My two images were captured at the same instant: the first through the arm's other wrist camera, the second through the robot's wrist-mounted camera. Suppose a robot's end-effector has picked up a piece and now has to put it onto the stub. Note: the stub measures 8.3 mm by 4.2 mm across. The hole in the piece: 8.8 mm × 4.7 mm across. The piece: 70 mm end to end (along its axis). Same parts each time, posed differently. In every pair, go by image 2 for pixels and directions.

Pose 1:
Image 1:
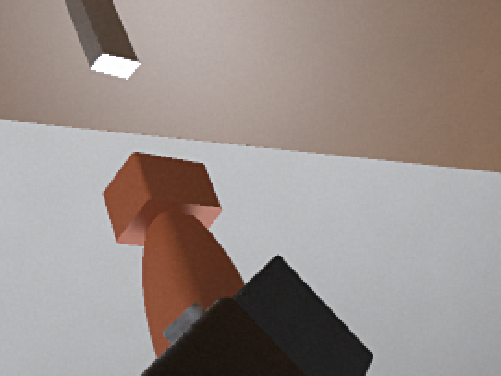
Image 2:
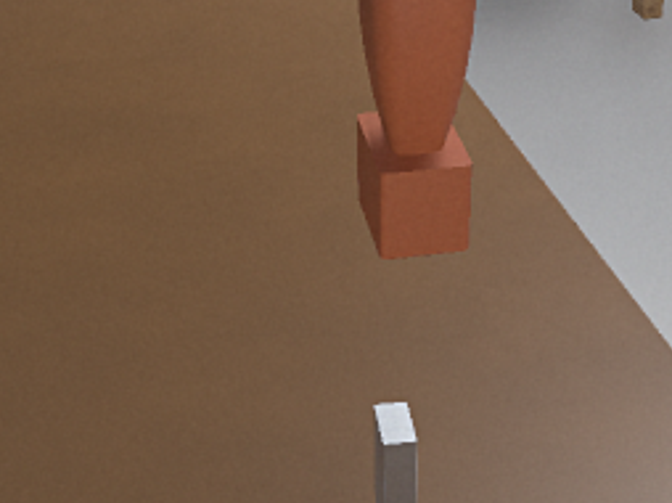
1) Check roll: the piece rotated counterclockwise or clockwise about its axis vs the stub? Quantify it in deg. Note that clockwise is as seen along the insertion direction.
3° counterclockwise
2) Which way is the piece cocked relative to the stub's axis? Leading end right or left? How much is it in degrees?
0°
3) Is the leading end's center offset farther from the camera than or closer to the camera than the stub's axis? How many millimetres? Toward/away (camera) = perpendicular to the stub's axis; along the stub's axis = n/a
1.2 mm farther
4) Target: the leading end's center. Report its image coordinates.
(412, 223)
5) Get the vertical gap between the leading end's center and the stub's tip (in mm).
27.7

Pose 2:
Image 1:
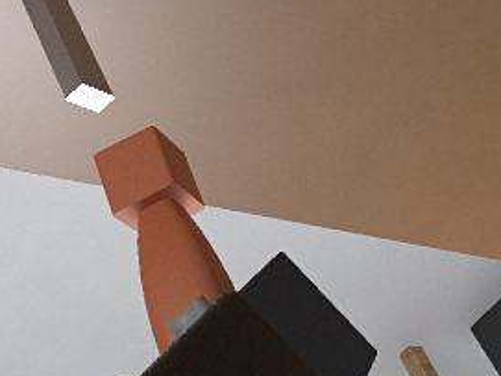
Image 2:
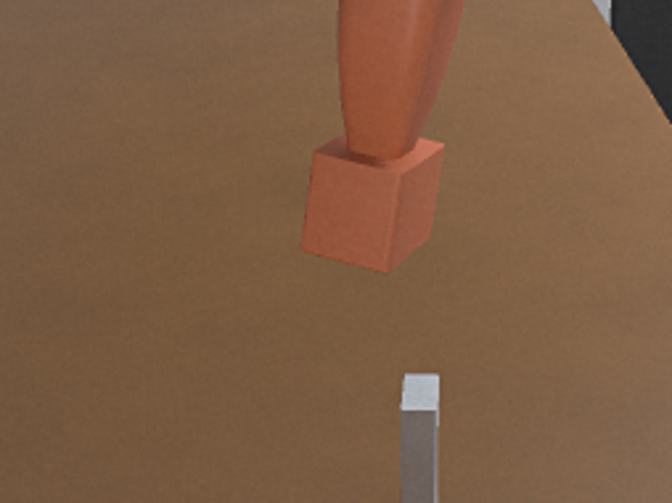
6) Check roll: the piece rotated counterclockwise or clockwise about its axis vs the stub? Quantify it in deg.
17° clockwise
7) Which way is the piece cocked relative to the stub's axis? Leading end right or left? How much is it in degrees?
8° left
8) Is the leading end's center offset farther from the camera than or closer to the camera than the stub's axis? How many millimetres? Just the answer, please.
3.3 mm closer
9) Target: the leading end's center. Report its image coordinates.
(366, 244)
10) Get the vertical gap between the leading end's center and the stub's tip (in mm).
20.8

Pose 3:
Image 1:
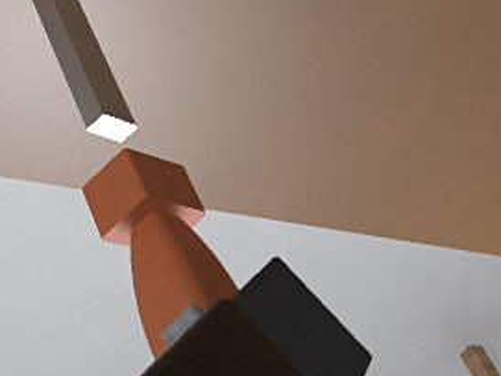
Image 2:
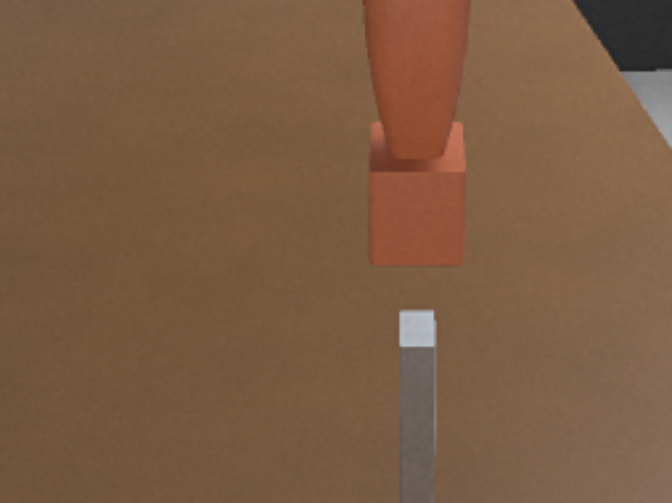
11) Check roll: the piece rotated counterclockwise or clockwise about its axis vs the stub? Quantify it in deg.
0°
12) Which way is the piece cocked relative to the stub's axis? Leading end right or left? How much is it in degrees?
0°
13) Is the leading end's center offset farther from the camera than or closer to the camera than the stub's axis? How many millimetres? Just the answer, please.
0.0 mm
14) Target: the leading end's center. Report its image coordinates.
(417, 237)
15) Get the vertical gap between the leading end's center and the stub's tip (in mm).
12.0

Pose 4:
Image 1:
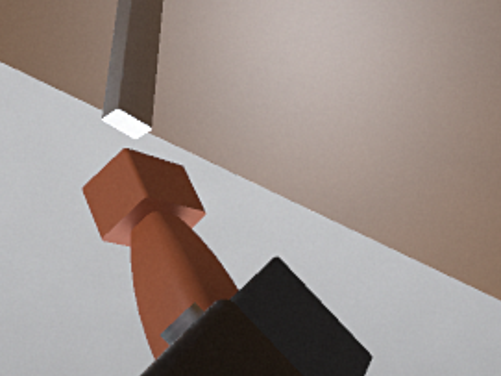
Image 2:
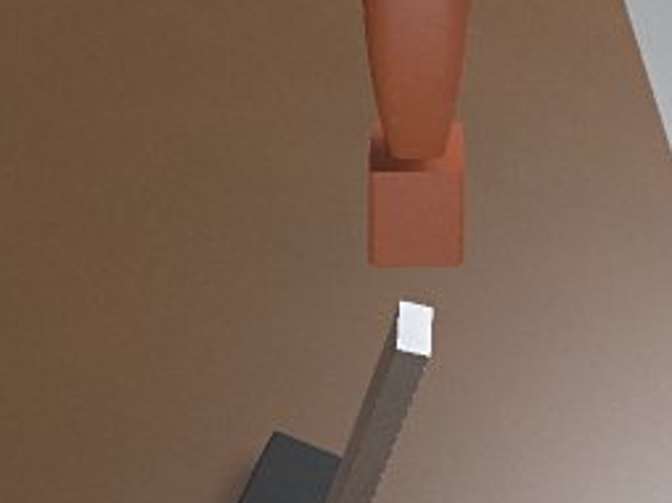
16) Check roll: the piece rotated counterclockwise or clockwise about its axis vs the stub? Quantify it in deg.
0°
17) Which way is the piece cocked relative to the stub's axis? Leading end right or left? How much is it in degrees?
18° right
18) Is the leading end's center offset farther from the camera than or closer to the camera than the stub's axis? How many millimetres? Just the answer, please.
1.1 mm closer
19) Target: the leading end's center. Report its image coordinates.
(417, 237)
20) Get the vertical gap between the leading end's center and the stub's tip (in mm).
14.5

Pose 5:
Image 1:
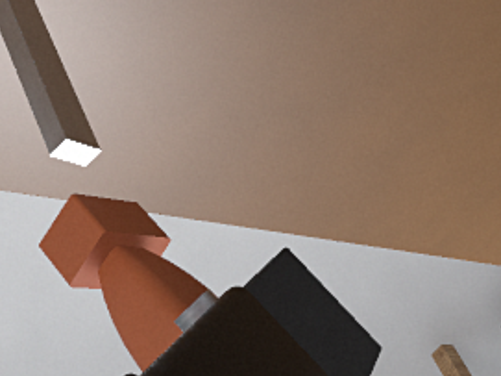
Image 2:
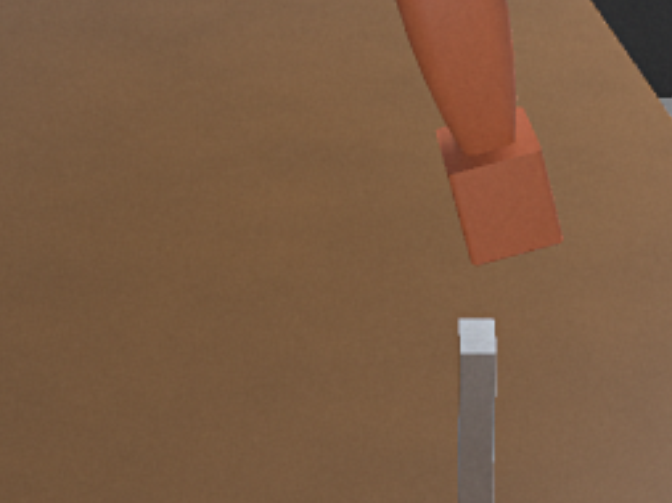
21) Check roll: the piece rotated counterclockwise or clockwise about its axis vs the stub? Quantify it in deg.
6° counterclockwise
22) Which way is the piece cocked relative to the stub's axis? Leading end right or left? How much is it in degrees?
14° right
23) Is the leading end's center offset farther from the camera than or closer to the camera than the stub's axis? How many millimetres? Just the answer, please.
1.2 mm farther
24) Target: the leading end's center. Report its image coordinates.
(509, 229)
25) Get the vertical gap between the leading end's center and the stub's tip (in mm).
13.2

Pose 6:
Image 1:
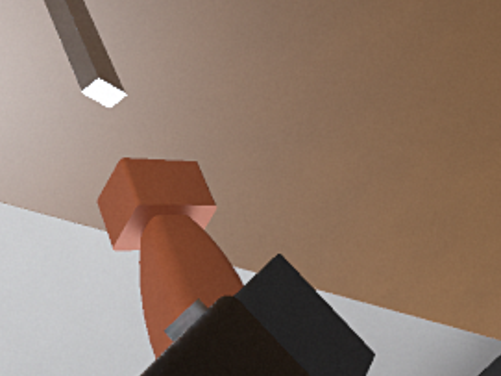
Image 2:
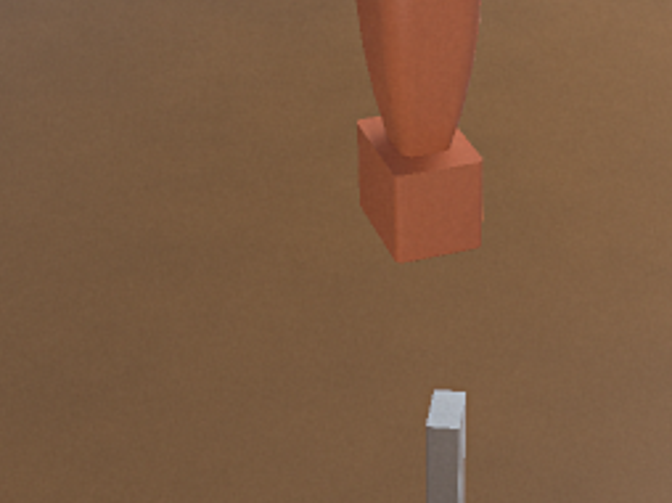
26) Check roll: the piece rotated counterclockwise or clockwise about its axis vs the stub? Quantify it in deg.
27° counterclockwise
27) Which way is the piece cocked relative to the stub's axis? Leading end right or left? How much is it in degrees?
0°
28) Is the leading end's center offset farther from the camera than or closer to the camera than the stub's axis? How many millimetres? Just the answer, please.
3.9 mm closer
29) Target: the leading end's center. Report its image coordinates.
(419, 226)
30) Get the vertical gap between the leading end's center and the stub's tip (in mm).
28.0
